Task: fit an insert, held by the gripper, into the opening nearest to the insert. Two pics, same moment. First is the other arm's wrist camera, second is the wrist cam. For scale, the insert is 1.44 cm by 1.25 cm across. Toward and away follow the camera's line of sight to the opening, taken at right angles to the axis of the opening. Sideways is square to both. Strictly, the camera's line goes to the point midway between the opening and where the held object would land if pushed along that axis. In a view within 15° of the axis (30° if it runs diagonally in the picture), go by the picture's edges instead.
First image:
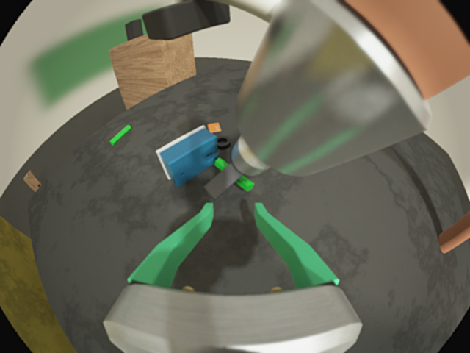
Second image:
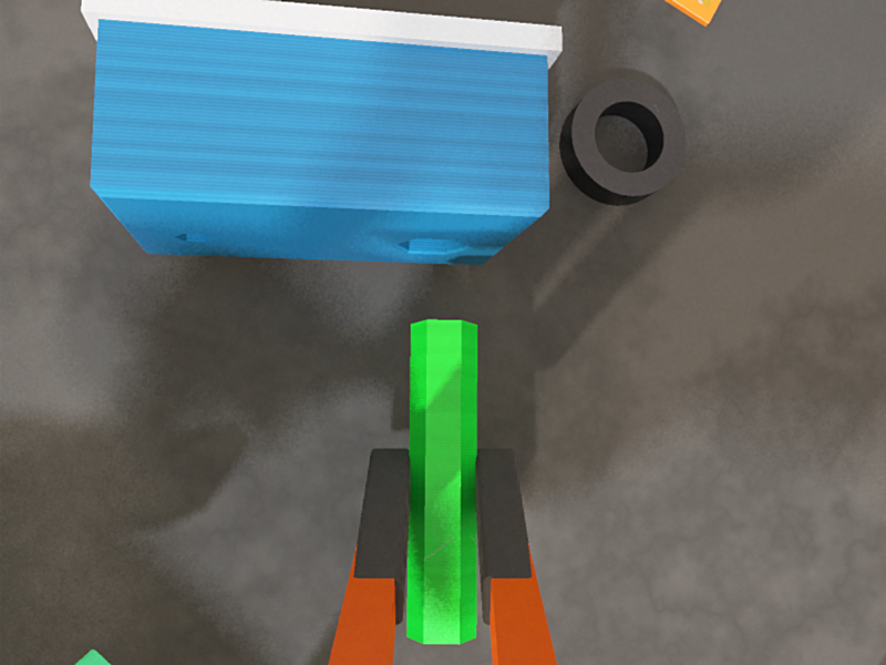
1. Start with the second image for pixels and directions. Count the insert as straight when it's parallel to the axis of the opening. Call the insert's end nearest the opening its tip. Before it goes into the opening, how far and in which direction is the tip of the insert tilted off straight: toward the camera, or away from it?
2° away from the camera

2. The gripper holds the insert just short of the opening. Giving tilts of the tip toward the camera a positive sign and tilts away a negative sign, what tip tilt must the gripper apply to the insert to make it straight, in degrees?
+2°

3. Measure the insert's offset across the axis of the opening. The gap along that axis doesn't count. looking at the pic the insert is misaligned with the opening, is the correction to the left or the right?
to the left
